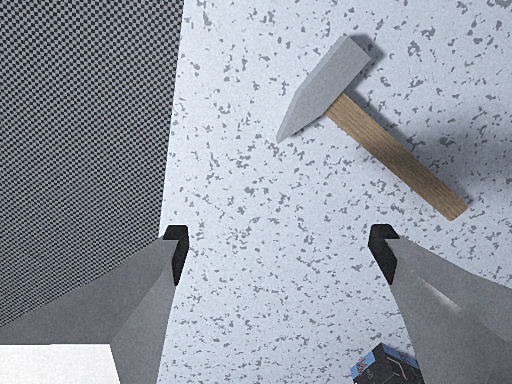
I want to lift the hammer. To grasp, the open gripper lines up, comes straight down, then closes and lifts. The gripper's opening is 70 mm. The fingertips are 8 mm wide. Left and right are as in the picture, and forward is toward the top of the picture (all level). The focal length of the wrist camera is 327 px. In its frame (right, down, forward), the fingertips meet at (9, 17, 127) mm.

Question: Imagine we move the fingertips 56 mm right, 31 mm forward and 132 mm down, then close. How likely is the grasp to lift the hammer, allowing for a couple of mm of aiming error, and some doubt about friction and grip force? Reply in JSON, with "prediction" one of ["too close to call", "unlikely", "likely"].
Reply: {"prediction": "too close to call"}
